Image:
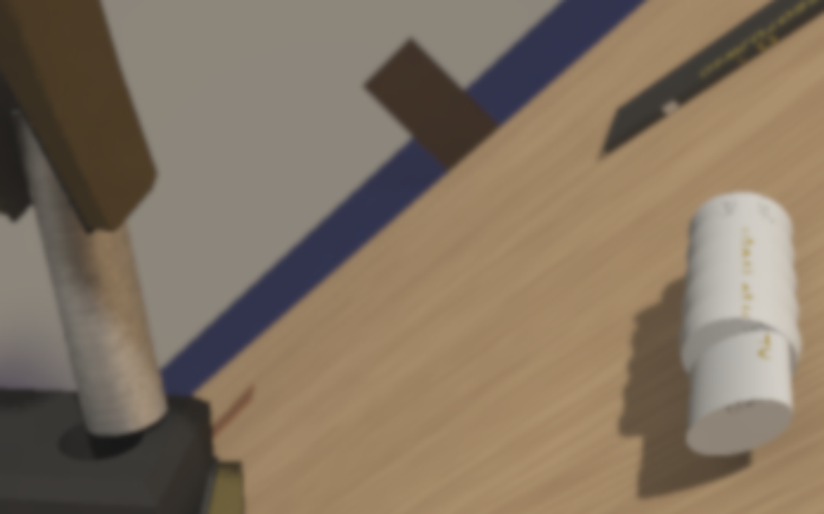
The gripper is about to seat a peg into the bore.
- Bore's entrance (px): [101, 438]
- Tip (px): [126, 415]
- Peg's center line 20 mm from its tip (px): [87, 243]
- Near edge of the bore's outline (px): [103, 459]
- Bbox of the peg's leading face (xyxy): [86, 398, 166, 435]
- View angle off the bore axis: 61.2°
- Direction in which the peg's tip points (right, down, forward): [0.15, 0.96, 0.25]
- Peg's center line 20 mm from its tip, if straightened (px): [109, 244]
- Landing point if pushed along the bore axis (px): [127, 422]
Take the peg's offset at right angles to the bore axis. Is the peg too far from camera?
Yes
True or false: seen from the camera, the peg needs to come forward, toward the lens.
True
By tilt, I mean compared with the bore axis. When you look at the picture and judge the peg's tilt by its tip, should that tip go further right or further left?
The tip should go further left.
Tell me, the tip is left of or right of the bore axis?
Right
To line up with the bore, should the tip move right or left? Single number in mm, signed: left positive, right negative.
3
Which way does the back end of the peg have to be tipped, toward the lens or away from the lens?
Toward the lens
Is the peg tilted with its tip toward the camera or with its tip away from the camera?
It's tilted 5.1° with its tip toward the camera.
